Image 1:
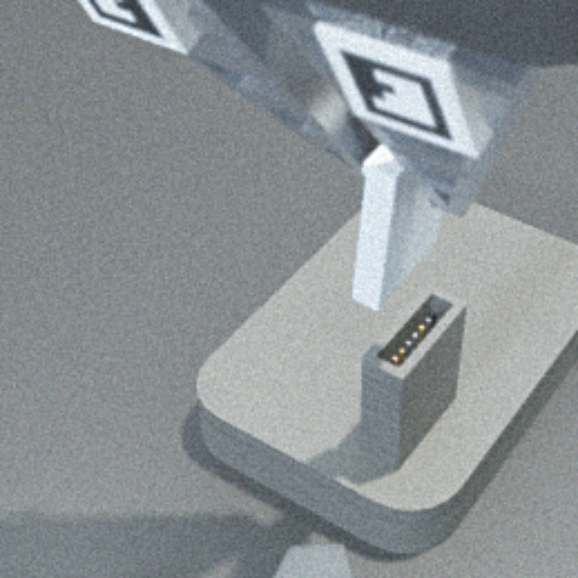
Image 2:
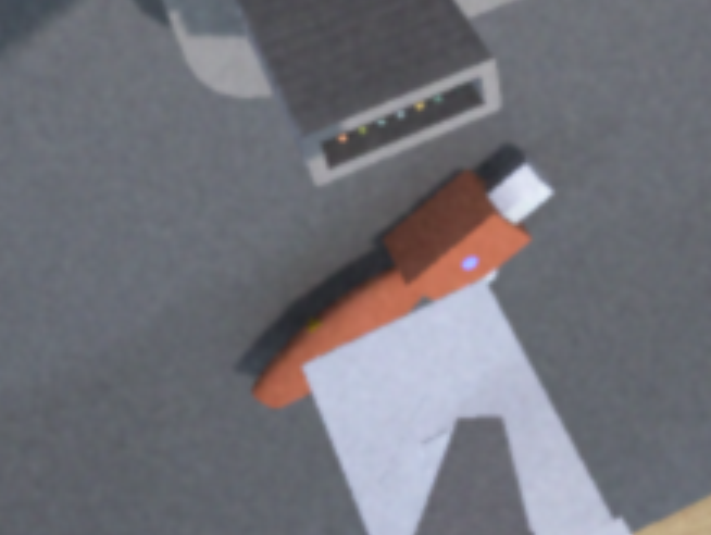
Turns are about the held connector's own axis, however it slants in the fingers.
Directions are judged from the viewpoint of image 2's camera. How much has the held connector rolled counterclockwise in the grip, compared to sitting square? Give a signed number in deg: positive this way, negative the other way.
+4.1
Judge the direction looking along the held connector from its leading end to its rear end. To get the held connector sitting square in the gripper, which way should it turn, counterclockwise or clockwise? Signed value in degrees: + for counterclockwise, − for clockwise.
+4.1
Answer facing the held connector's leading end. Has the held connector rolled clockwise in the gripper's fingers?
yes
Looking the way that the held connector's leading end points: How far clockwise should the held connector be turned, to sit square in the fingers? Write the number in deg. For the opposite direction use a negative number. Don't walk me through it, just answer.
+4.1
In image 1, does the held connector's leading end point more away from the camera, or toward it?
away
